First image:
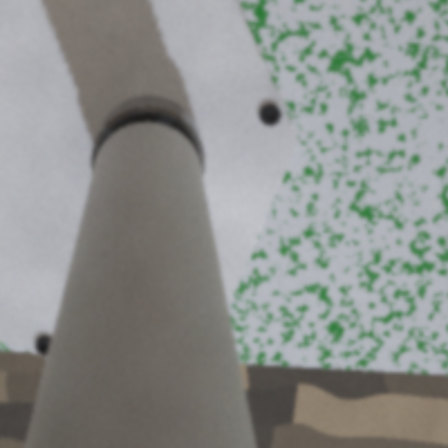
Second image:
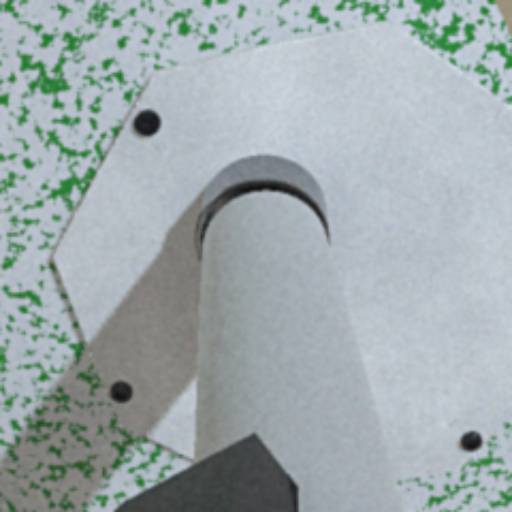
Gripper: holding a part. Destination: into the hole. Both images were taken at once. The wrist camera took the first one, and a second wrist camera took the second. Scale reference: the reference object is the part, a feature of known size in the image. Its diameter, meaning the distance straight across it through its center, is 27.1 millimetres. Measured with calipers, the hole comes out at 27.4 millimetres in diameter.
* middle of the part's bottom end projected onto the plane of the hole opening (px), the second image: x=265, y=239
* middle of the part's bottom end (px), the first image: x=147, y=173
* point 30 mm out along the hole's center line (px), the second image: x=258, y=302
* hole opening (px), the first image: x=147, y=163
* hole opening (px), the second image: x=262, y=241
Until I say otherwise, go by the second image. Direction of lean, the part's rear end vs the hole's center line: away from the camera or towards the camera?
towards
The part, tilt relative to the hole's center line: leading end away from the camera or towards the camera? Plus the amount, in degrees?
3° away
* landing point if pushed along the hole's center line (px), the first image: x=147, y=166
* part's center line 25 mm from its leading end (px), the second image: x=270, y=297
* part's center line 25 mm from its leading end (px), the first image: x=146, y=217
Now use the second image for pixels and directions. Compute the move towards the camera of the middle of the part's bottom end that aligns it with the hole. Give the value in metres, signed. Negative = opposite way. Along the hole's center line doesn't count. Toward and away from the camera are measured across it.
-0.001
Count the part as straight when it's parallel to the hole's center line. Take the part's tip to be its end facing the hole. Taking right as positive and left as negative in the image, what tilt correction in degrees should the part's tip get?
4°
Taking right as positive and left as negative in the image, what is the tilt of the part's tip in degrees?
-4°
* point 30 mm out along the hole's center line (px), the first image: x=146, y=203
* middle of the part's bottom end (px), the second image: x=265, y=250
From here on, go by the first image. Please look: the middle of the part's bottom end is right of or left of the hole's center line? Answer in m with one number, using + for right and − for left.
0.000
